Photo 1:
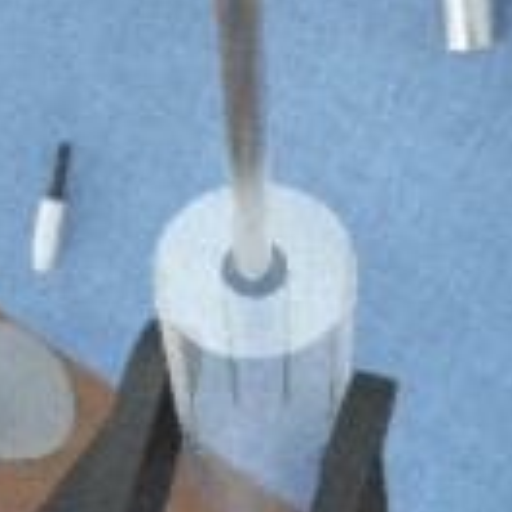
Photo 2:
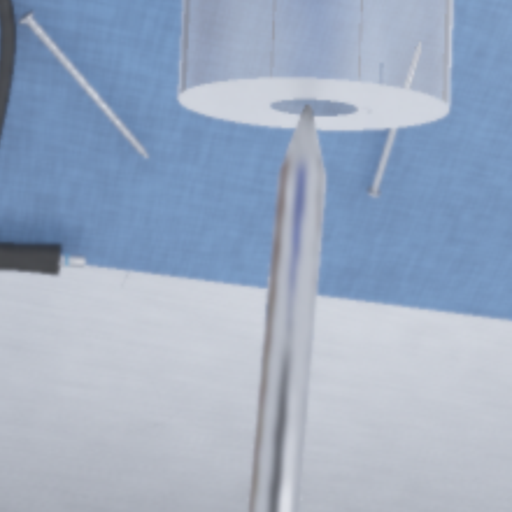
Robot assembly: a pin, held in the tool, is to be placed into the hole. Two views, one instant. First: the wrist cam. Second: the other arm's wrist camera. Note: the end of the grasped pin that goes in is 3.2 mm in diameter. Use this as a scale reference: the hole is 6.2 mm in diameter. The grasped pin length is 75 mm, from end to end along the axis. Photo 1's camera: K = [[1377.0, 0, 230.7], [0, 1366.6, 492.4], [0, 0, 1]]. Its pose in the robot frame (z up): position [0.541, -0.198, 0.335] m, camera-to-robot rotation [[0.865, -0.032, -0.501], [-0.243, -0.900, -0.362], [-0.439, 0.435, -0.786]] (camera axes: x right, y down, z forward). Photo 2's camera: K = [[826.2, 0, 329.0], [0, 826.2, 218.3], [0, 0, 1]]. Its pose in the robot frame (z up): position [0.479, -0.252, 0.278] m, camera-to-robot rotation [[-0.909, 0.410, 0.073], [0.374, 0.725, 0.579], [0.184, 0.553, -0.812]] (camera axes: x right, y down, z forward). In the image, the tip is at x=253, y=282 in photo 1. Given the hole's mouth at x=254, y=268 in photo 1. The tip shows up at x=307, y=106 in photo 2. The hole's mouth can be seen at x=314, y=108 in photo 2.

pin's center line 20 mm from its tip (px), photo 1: x=248, y=177
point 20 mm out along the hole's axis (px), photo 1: x=247, y=133
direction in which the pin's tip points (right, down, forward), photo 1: [0.04, 0.26, 0.97]
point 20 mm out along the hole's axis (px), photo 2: x=302, y=400
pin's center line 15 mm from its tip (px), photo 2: x=288, y=330
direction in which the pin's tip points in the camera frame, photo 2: [0.08, -0.98, 0.16]
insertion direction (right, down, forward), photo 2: [0.04, -1.00, 0.05]
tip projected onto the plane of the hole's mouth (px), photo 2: x=308, y=103
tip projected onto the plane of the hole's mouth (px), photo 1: x=253, y=283
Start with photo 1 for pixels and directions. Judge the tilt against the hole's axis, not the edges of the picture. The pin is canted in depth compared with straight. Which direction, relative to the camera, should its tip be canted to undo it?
Toward the camera
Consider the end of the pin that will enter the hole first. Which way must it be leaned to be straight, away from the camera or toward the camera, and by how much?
Toward the camera, 7°
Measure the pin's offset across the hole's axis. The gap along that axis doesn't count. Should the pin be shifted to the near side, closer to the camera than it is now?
No
